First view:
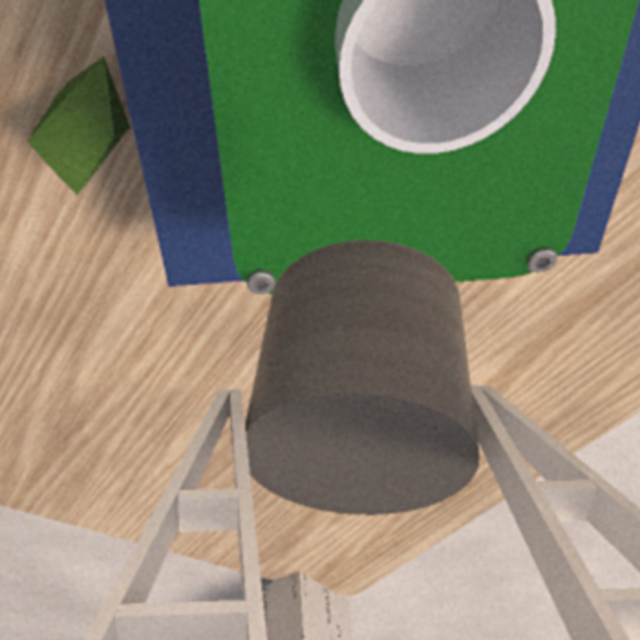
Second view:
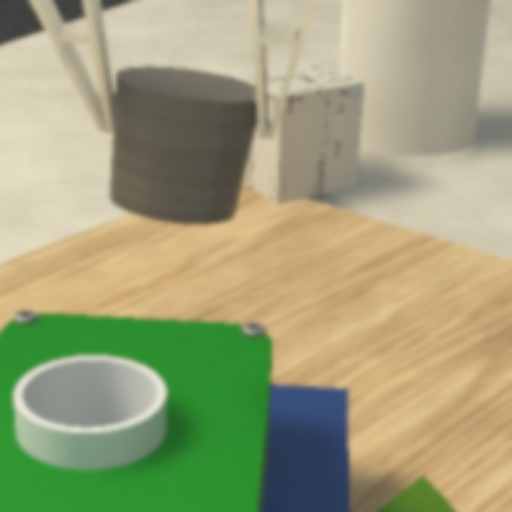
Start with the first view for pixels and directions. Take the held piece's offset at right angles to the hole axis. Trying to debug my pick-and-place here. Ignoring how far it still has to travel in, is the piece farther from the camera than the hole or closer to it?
Farther

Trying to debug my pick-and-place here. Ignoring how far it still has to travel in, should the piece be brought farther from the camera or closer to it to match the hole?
Closer

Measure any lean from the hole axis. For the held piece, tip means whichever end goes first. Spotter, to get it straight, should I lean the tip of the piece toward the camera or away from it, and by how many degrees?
Away from the camera, 3°

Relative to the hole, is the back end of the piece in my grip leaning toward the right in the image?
No

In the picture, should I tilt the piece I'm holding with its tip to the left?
Yes

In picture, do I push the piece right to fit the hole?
Yes

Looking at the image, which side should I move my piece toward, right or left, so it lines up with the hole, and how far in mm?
Right, 20 mm
